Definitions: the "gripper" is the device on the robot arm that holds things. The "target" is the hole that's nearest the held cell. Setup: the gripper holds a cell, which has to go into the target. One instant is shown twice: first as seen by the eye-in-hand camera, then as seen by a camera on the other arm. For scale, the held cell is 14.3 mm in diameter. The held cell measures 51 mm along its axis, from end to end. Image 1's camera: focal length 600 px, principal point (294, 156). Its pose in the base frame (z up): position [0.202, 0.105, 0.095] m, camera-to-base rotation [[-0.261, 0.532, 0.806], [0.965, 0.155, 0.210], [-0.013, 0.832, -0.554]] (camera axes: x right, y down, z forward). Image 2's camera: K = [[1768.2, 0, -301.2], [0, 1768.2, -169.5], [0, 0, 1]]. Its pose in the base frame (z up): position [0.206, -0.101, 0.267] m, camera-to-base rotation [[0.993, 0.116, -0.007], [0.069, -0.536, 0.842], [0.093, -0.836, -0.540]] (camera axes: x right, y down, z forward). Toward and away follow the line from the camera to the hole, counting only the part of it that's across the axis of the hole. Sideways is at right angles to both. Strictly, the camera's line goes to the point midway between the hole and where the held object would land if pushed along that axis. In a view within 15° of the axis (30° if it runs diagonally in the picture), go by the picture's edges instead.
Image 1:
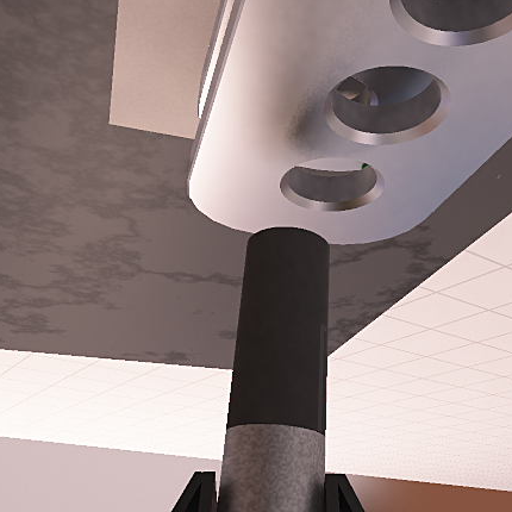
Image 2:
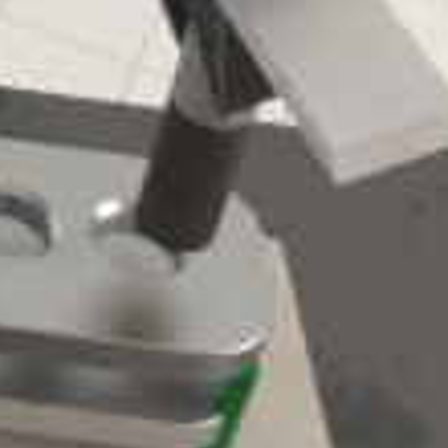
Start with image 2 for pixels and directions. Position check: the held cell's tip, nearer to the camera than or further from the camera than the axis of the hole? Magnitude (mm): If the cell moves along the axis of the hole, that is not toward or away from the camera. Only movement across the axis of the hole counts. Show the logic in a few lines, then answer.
Image 2: tip at (174, 223), hole at (139, 238)
Image 1: tip at (288, 245), hole at (332, 186)
Let g be the gap along the axis, d the offset away from image 2's camera, and s the offset to the right in image 2
s ≈ 4.8 mm
In image 2 it looks 4.6 mm out along the axis: 0.74 g + 0.67 d - 0.01 s = 4.6
In image 1 it looks -7.8 mm across the axis (right is positive): 0.77 d - 0.63 s = -7.8
Solving: g = 11.9 mm, d = -6.2 mm
=> 6.2 mm nearer

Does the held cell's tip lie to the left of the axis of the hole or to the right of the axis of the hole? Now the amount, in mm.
4.8 mm right

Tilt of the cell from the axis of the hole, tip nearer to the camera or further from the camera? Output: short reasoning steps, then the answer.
If it were straight, the cell would be seen about 49° from end-on
It's seen about 45° from end-on
Its tail end leans 49 - 45 = 4° nearer to the camera, so its tip points further from the camera
=> further
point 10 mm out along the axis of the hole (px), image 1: (333, 236)
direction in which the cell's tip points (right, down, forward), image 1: [0.06, -0.80, 0.59]
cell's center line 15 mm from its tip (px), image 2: (193, 163)
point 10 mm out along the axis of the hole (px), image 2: (152, 198)
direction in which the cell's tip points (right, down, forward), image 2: [-0.06, 0.81, 0.58]
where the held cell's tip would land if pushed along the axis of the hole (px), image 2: (159, 270)
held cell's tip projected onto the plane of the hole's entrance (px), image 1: (289, 187)
